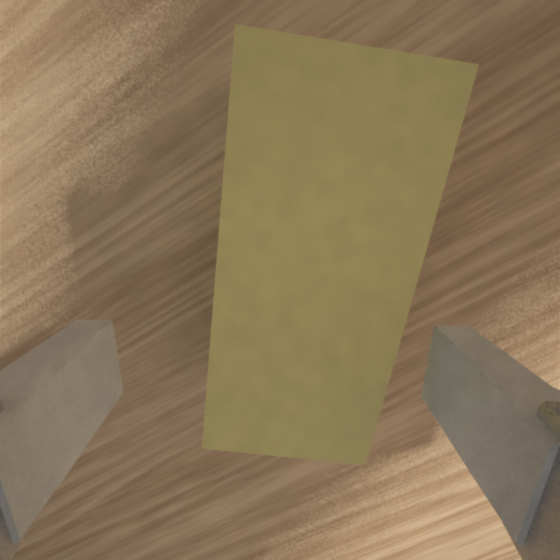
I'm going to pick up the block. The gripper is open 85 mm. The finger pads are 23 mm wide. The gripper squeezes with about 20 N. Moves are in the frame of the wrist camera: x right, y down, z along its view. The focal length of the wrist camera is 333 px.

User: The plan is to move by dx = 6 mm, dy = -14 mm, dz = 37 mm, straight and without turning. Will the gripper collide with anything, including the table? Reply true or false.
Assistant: true

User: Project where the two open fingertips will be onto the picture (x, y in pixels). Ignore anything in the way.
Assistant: [180, 298] and [400, 301]
